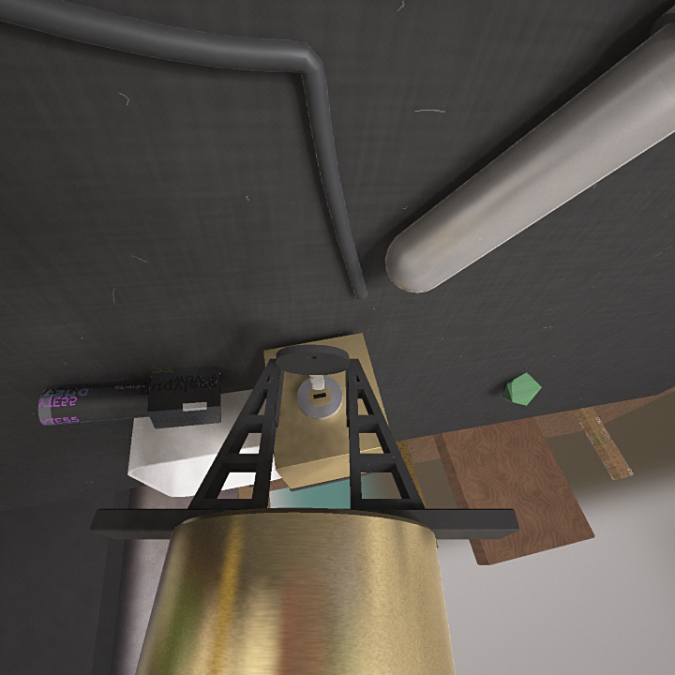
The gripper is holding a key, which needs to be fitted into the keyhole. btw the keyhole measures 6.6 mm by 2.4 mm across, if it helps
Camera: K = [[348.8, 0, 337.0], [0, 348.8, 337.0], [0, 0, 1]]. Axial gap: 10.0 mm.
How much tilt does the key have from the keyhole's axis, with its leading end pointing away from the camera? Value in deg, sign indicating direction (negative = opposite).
9
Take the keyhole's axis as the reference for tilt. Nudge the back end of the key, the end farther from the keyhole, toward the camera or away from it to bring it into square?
Away from it
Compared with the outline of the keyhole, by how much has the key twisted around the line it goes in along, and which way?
Clockwise, 11°.
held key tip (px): (318, 388)
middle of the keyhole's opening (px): (319, 395)
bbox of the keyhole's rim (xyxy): [313, 392, 326, 399]
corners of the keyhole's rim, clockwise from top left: (313, 394), (325, 392), (326, 396), (313, 399)
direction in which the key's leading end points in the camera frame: [0.00, 0.38, 0.92]
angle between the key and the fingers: 75°
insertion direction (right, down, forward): [0.02, 0.53, 0.85]
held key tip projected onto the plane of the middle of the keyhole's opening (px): (319, 396)
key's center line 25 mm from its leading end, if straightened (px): (314, 364)
